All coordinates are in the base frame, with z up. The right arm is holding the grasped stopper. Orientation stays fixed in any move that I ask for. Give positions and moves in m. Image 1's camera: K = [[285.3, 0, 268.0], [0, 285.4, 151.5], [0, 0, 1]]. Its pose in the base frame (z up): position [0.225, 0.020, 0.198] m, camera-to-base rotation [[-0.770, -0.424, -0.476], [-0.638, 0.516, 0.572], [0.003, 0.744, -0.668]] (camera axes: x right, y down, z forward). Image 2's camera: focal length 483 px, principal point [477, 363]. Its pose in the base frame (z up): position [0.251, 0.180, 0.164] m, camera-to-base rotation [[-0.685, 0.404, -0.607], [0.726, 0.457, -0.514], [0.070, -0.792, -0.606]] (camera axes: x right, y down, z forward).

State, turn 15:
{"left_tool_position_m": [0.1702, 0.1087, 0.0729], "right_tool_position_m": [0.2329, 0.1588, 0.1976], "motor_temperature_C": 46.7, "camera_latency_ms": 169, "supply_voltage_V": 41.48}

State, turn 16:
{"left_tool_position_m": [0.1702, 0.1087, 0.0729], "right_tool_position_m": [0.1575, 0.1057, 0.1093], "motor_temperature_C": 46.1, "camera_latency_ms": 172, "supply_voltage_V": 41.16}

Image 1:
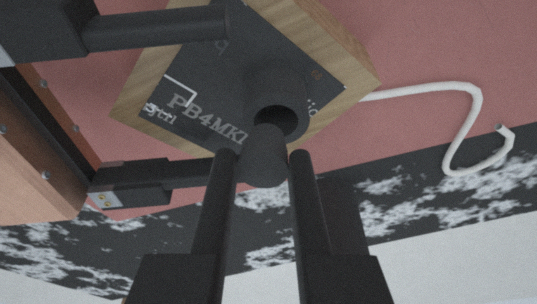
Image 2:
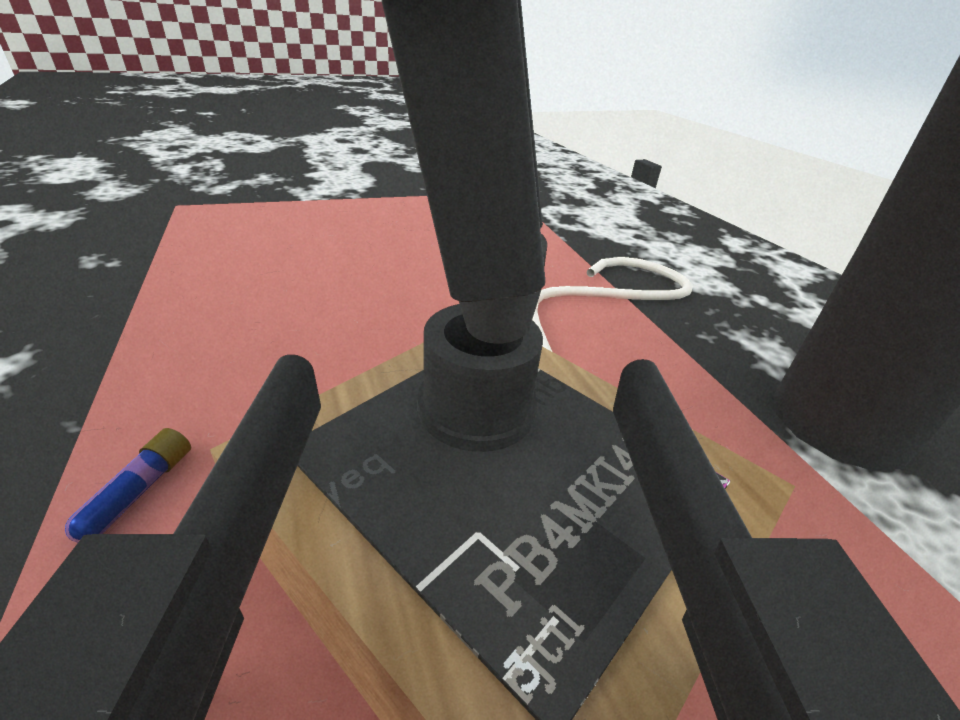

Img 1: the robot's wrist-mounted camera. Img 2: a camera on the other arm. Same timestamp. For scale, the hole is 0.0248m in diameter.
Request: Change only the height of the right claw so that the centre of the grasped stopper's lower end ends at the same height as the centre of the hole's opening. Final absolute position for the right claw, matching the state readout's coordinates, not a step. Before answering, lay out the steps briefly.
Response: Now at [0.1575, 0.1057, 0.1093]
Move by [0.0000, 0.0000, -0.0074]
x: 0.1575 + 0.0000 = 0.1575
y: 0.1057 + 0.0000 = 0.1057
z: 0.1093 - 0.0074 = 0.1019
=> [0.1575, 0.1057, 0.1019]

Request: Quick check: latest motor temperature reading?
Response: 46.1 C

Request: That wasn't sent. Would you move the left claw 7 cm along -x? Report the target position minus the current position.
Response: [-0.0700, 0.0000, 0.0000]
